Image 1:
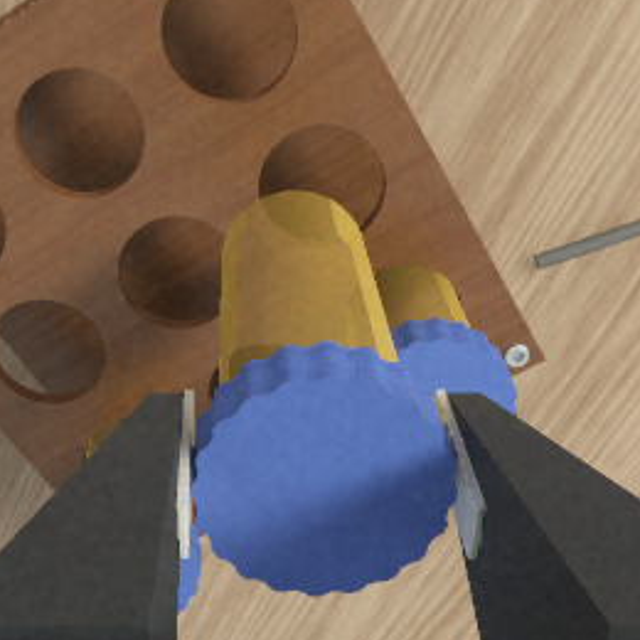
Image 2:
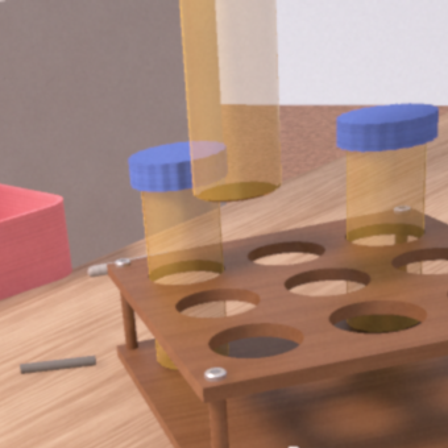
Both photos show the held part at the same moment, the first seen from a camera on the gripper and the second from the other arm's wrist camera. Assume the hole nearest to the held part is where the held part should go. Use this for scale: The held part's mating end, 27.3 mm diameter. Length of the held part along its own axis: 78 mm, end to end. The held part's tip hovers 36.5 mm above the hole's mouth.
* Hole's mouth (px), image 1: (321, 188)
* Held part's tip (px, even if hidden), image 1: (292, 257)
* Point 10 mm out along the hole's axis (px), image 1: (325, 203)
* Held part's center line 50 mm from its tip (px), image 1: (309, 385)
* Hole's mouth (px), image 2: (217, 302)
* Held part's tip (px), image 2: (237, 191)
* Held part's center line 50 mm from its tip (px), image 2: (228, 20)
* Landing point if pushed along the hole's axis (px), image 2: (242, 301)
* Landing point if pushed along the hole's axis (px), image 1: (284, 194)

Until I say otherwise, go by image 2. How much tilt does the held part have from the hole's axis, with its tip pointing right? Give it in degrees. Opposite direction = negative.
0
